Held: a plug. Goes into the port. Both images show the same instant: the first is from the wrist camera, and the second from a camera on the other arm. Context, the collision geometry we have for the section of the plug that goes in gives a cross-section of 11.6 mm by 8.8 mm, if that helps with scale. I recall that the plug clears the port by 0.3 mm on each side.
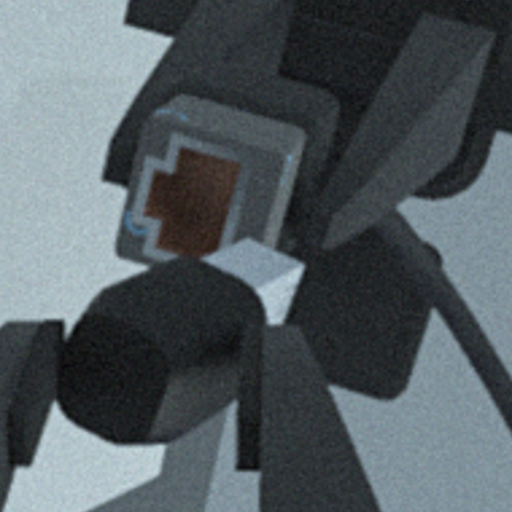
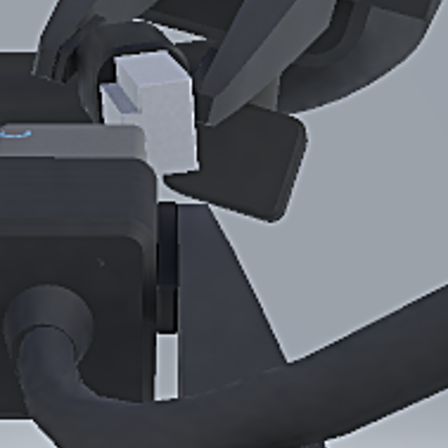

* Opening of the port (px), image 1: [197, 206]
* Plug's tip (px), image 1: [258, 300]
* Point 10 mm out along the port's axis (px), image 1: [178, 226]
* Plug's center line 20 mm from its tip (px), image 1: [179, 343]
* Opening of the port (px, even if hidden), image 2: [72, 197]
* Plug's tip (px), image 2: [168, 128]
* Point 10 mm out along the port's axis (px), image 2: [77, 170]
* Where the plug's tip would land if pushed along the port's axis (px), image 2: [168, 164]
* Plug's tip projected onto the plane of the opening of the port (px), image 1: [280, 266]
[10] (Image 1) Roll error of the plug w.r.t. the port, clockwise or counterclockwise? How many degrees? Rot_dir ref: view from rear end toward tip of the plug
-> 5 degrees clockwise
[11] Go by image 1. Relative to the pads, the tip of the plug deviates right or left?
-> Right
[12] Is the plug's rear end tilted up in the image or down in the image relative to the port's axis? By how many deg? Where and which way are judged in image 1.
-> 3 degrees up
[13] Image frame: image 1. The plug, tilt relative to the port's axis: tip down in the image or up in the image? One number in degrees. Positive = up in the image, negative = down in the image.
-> -3
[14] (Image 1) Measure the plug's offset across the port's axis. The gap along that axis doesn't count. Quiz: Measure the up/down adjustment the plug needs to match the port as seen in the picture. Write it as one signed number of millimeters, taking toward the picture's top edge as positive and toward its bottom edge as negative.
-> +6.3 mm
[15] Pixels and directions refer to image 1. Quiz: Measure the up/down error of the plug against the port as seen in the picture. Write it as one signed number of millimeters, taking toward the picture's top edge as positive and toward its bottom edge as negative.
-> -6.3 mm
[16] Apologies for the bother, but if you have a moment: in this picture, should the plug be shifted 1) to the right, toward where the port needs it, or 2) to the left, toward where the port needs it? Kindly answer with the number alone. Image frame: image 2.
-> 2
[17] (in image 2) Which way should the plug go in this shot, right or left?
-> It should go left.
